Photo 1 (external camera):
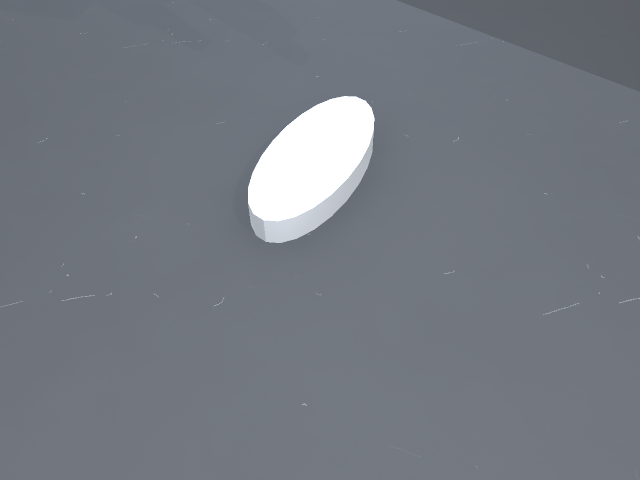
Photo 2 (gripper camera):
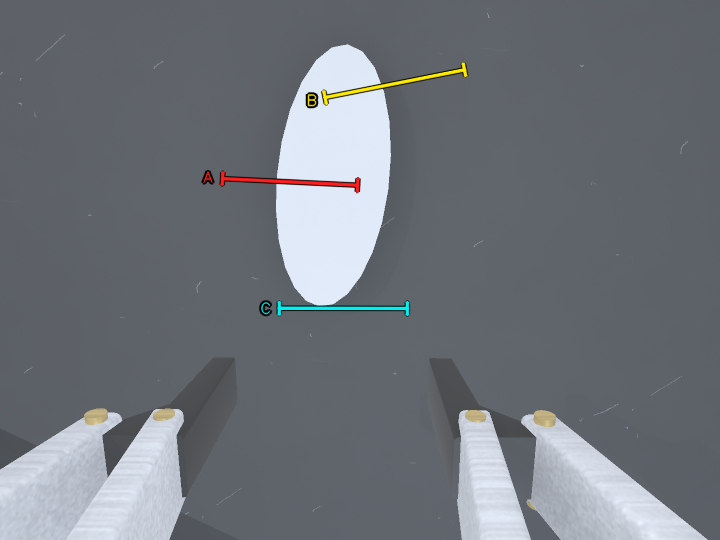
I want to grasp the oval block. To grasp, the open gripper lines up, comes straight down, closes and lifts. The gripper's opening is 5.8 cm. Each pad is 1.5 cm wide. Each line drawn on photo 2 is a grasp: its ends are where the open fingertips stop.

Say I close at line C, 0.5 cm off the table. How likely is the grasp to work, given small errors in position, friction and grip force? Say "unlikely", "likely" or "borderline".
unlikely
